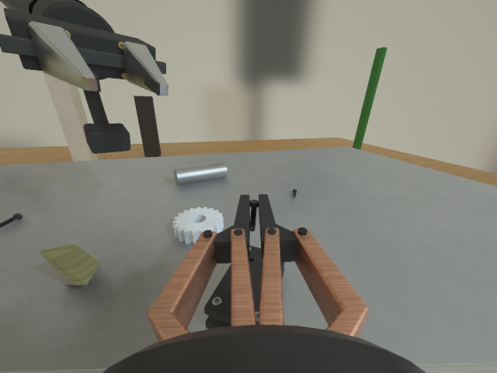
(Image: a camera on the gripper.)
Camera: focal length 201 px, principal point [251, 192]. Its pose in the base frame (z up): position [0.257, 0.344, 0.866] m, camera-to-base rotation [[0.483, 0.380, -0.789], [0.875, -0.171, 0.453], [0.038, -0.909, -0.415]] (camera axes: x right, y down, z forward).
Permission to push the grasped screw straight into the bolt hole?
No. Tilt the grasped screw's top 7° to the near side, pivoting on its tip. Shift the grasped screw 0.8 mm to the near side. Then guide it straight in.
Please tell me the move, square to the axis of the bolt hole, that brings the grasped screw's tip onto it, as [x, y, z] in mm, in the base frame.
[0.8, -0.3, 0.0]
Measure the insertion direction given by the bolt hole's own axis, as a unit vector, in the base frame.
[0.00, 0.00, -1.00]
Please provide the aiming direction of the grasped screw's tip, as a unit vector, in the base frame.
[0.09, -0.08, -0.99]
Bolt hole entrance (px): [251, 259]
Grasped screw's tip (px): [252, 230]
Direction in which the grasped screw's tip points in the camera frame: [-0.06, 0.95, 0.31]
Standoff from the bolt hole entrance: 26.1 mm
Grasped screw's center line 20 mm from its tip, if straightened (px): [253, 205]
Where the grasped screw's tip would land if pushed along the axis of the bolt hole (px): [251, 258]
